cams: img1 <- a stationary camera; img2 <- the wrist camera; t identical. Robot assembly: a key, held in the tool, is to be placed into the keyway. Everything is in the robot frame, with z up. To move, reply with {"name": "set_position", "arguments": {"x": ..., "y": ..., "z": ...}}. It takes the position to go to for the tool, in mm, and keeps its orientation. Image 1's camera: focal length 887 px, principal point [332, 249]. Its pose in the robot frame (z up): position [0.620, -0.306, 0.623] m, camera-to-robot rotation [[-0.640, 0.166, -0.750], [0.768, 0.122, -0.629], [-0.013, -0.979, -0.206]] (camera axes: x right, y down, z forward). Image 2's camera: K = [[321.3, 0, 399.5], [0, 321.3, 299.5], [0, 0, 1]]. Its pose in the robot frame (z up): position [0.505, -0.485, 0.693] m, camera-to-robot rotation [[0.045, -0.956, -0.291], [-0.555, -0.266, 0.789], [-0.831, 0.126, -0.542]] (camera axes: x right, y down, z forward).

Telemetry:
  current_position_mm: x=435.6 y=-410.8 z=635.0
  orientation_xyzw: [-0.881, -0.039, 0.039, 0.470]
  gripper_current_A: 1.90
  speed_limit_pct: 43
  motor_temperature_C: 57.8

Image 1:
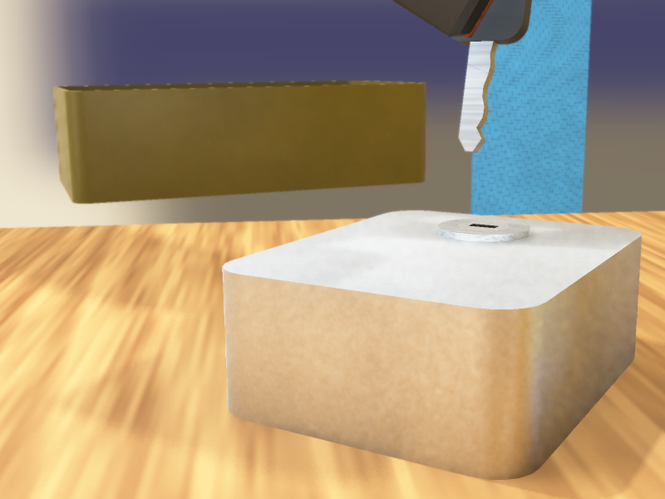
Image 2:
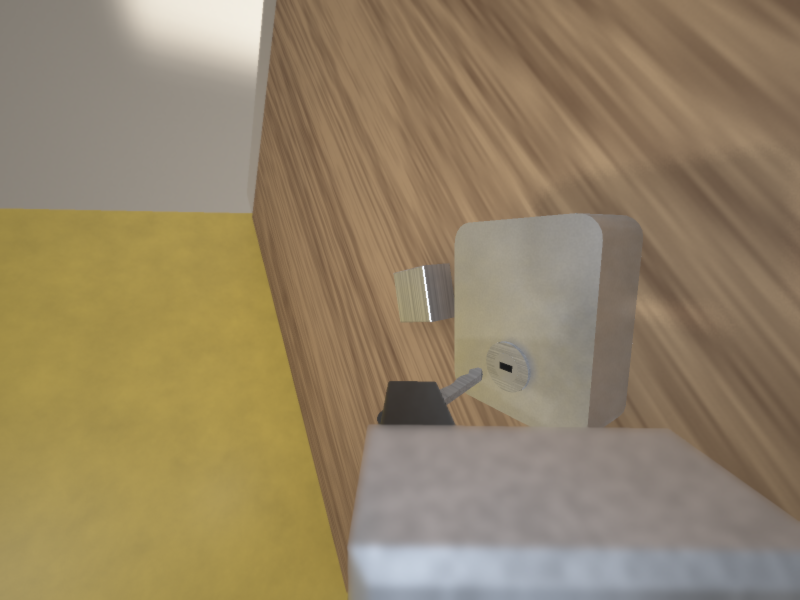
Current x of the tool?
435.6 mm
